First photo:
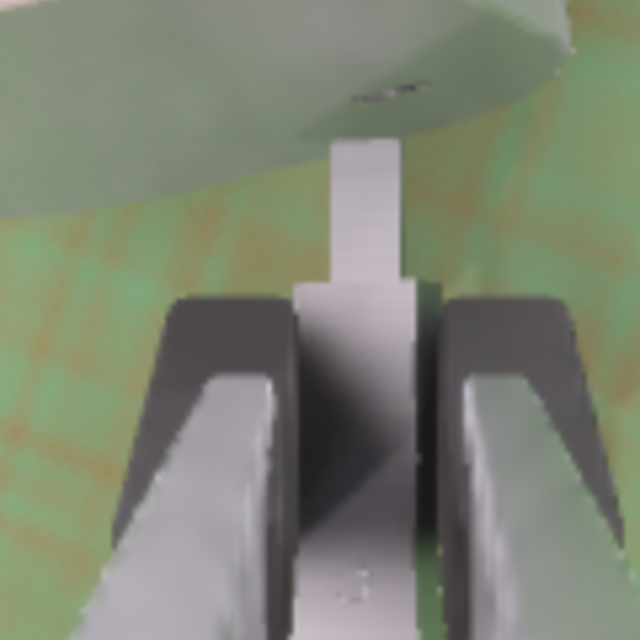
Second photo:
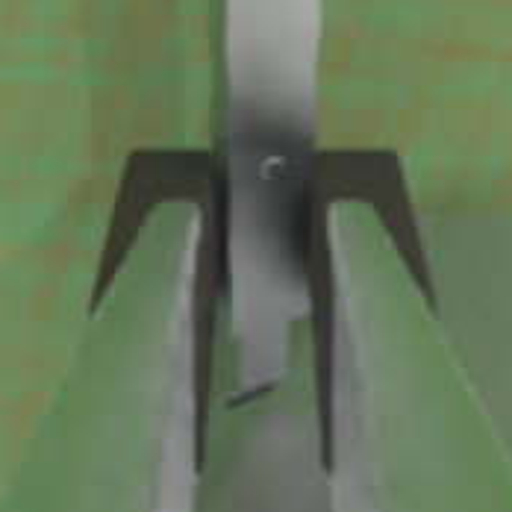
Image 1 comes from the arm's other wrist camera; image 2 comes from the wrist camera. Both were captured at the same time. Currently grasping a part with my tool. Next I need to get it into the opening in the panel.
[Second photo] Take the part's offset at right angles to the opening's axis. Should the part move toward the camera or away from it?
away
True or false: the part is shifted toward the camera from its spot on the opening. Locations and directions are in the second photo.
True
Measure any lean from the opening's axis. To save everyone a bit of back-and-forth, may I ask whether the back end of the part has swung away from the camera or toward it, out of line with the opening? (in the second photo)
Away
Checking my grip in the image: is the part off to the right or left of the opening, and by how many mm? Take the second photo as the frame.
Right, 1.7 mm
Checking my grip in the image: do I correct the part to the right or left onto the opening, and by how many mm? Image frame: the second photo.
Left, 1.7 mm
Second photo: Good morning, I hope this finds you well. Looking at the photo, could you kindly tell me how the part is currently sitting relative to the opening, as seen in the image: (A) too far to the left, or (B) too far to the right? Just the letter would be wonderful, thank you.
B
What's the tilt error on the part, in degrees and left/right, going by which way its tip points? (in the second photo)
10° left
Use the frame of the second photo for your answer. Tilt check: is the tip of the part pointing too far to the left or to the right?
left
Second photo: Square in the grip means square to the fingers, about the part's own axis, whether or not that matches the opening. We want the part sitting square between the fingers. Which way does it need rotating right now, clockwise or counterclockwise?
It needs rotating clockwise, by 26°.
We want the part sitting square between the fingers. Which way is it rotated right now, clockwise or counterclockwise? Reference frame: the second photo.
Right now it's rotated counterclockwise, by 26°.
